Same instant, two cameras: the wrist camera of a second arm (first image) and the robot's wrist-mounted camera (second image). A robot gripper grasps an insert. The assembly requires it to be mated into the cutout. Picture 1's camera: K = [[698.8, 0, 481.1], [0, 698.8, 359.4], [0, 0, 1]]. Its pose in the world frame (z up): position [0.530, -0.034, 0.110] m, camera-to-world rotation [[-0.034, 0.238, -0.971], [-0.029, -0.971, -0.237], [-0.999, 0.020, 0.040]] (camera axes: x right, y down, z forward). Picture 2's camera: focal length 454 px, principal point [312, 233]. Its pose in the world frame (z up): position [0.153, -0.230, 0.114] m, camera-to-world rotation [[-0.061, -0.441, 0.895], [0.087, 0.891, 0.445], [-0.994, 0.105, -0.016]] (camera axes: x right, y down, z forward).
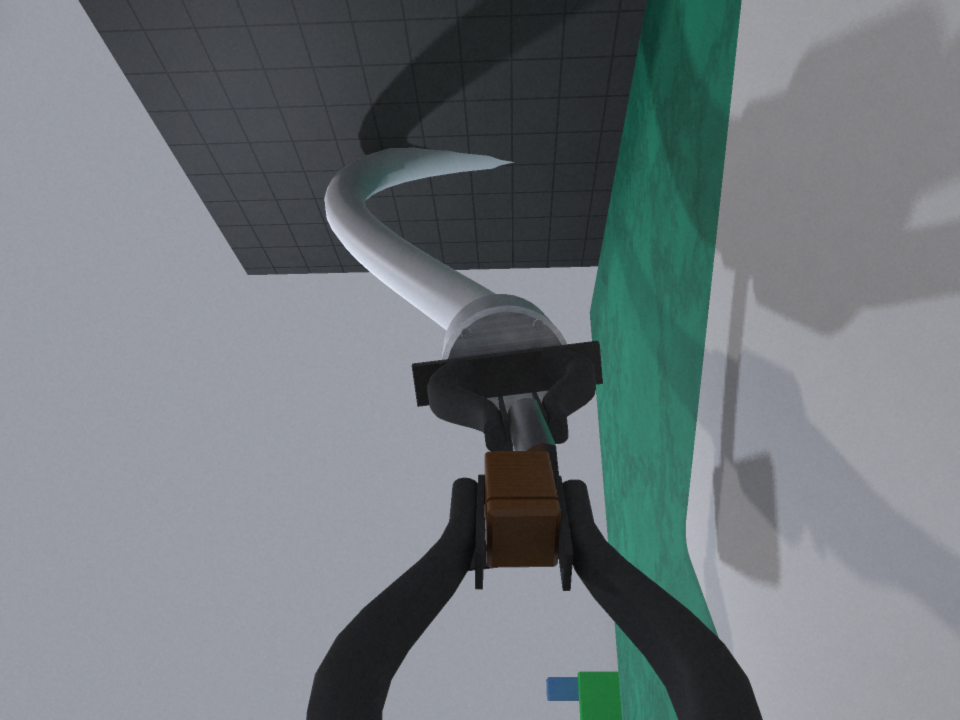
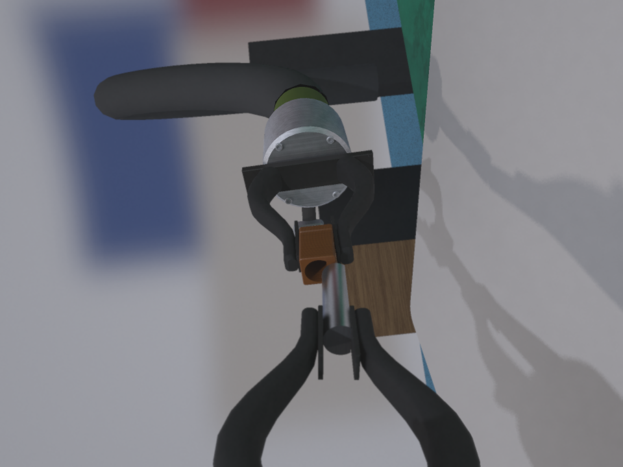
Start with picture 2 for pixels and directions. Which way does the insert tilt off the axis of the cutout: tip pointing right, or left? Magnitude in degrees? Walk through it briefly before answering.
Tip at [336, 275]
50 mm back along its center line: [340, 338]
If it were straight, that would be at [344, 358]
The difference has a component of 2.3 px left
At about 2.5 px/mm, that's 2.3 / 2.5 = 0.9 mm
Its rear end leans asin(0.9 / 50) = 1° that way, so its tip points right
=> 1° right

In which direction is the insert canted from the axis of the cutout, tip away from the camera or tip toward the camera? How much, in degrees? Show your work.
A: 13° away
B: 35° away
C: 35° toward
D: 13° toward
Tip at [336, 275]
50 mm back along its center line: [340, 338]
If it were straight, that would be at [344, 358]
The difference has a component of 17.5 px toward the camera
At about 1.61 px/mm, that's 17.5 / 1.61 = 10.9 mm
Its rear end leans asin(10.9 / 50) = 13° that way, so its tip points away from the camera
=> A

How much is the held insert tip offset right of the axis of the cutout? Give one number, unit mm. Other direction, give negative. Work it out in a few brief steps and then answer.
Tip at [336, 275], cutout at [319, 271]
Gap along the axis ≈ 3.2 mm
Pushed straight in, it lands at [335, 271]
Its miss has a component of 16.5 px right
Scale that way ≈ 2.0 px/mm
Offset = 16.5 / 2.0 = 8.2 mm
=> +8.2

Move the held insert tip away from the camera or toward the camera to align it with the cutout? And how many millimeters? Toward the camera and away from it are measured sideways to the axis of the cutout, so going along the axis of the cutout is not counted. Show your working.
Tip at [336, 275], cutout at [319, 271]
Gap along the axis ≈ 3.2 mm
Pushed straight in, it lands at [335, 271]
Its miss has a component of 1.5 px away from the camera
Scale that way ≈ 1.5 px/mm
Offset = 1.5 / 1.5 = 1.0 mm
=> 1.0 mm toward

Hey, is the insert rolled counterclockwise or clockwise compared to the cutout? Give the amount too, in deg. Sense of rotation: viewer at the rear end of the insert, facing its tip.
7° clockwise

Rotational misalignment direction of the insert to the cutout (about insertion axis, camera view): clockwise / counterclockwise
clockwise
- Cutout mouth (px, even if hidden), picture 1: [515, 477]
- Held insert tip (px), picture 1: [544, 467]
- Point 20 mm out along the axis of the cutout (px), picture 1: [511, 441]
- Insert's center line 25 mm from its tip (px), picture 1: [534, 439]
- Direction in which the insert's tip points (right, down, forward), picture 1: [0.03, 0.20, -0.98]
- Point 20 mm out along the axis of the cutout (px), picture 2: [320, 299]
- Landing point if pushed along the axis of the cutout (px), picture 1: [545, 473]

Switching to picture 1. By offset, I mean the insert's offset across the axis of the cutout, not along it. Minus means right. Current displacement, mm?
-8.3 mm

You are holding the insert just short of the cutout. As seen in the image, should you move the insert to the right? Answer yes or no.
No
